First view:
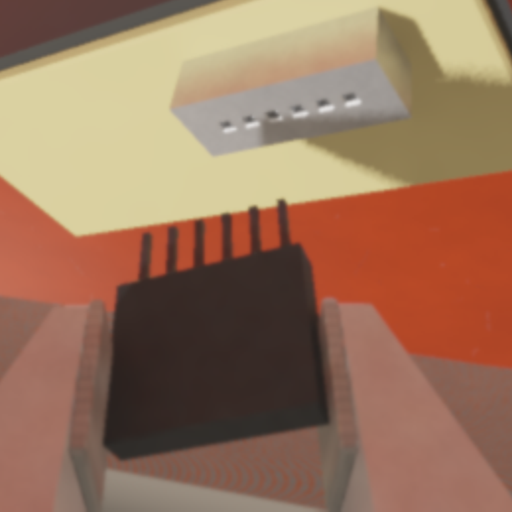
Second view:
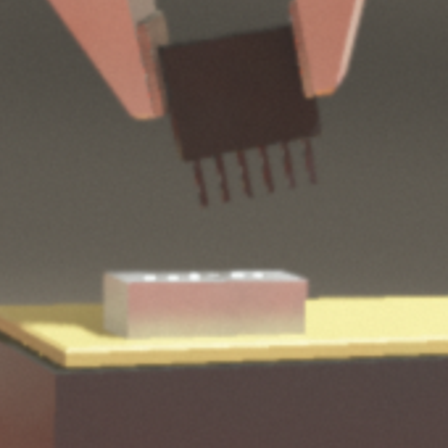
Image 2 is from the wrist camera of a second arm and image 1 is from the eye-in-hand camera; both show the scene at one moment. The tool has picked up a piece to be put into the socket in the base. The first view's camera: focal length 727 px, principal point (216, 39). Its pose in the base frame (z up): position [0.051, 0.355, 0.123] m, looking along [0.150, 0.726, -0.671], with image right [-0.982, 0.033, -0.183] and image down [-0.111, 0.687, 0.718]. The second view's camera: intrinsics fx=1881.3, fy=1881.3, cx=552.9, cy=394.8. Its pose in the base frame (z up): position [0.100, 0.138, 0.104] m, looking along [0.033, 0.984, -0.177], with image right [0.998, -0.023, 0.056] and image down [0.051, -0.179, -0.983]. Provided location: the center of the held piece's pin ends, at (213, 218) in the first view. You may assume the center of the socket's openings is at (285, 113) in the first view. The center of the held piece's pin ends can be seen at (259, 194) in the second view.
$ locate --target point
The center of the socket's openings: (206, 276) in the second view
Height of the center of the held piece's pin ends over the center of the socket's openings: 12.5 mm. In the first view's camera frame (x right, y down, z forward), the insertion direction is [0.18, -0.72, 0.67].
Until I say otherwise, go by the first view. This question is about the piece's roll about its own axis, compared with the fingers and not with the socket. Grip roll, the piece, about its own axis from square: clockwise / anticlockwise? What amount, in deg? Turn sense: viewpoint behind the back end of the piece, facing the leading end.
Anticlockwise, 22 degrees
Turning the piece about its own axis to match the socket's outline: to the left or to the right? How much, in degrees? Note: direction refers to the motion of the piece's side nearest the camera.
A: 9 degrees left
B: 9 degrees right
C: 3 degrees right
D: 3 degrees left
A
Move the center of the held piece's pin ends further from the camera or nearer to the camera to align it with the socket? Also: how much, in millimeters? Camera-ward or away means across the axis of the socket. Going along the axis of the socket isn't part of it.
Nearer, 6.8 mm
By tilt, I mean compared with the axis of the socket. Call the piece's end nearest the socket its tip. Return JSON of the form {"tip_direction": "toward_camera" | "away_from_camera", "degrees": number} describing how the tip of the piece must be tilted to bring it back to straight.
{"tip_direction": "toward_camera", "degrees": 9}
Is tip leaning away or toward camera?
away
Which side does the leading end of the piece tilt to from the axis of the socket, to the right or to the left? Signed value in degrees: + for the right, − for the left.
-10
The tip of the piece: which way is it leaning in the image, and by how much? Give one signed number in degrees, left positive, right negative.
10°
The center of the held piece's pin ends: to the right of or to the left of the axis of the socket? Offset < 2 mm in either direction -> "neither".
Left
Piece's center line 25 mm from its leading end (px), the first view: (213, 434)
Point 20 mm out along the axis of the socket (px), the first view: (262, 260)
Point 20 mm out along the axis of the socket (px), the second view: (209, 146)
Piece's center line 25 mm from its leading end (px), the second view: (229, 34)
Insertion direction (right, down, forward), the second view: [-0.06, 0.98, 0.18]
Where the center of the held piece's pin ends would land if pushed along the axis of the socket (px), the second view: (257, 274)
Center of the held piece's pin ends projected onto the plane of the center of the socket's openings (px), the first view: (230, 135)
